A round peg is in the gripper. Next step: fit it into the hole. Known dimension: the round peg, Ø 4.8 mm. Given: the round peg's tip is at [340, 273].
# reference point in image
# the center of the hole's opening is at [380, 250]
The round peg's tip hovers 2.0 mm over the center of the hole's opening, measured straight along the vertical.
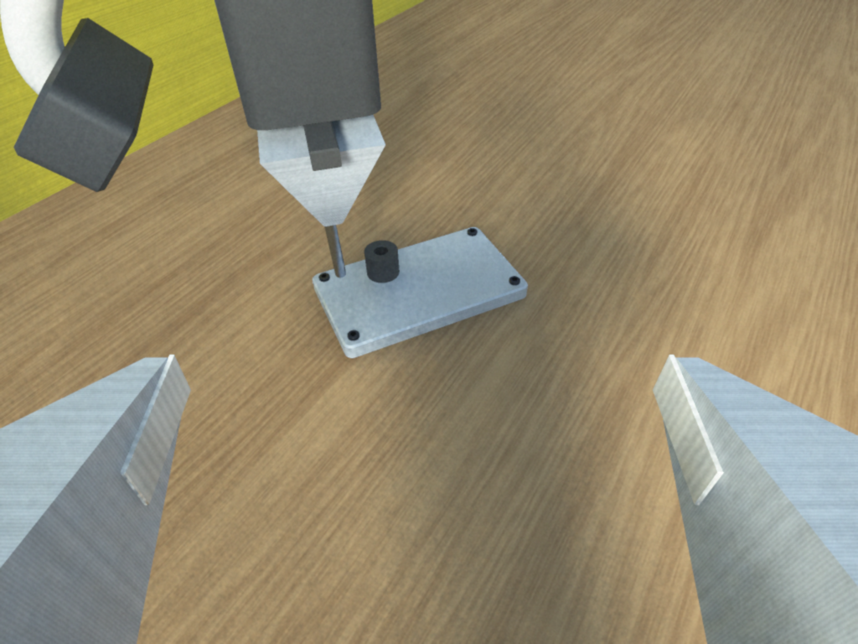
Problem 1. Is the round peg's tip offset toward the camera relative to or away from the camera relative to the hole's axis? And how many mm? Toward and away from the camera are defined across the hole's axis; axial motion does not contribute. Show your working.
Bottom at [340, 273], hole at [380, 250]
Gap along the axis ≈ 2.0 mm
Pushed straight in, it lands at [341, 277]
Its miss has a component of 21.5 px toward the camera
Scale that way ≈ 1.41 px/mm
Offset = 21.5 / 1.41 = 15.2 mm
=> Toward, 15.2 mm
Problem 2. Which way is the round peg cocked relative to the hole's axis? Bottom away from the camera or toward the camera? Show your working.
If it were straight, the round peg would be seen about 50° from end-on
It's seen about 45° from end-on
Its back end leans 50 - 45 = 5° toward the camera, so its bottom points away from the camera
=> Away
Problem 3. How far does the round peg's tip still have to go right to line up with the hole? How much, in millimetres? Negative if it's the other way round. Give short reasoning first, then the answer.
Bottom at [340, 273], hole at [380, 250]
Gap along the axis ≈ 2.0 mm
Pushed straight in, it lands at [341, 277]
Its miss has a component of 42.8 px left
Scale that way ≈ 2.23 px/mm
Offset = 42.8 / 2.23 = 19.2 mm
=> 19.2
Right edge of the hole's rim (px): [387, 249]
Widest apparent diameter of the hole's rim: 14 px
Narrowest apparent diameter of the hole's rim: 9 px
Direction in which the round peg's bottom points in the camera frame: [0.04, 0.63, 0.77]
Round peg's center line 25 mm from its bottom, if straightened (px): [332, 226]
